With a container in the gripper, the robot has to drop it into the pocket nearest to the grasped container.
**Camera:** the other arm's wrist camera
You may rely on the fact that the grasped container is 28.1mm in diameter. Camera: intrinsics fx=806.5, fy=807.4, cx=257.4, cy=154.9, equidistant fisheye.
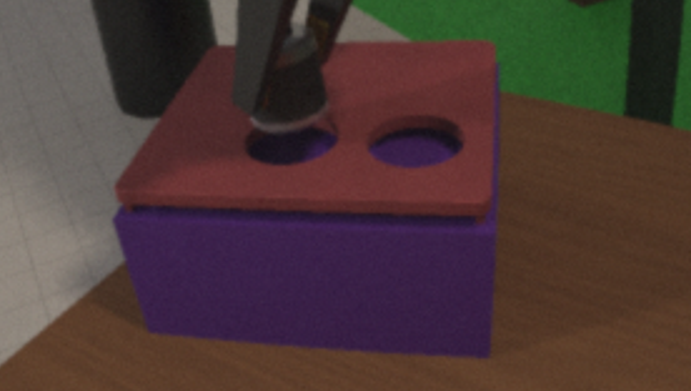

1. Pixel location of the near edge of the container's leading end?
(293, 132)
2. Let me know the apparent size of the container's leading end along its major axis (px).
66
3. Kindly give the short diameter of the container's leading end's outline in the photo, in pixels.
29
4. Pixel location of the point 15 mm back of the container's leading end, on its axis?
(283, 80)
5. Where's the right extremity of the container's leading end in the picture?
(324, 110)
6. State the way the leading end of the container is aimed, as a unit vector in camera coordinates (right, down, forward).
[0.22, 0.86, 0.47]
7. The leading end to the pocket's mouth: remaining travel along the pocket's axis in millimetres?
9.6 mm
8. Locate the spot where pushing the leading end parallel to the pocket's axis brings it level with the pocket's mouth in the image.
(295, 139)
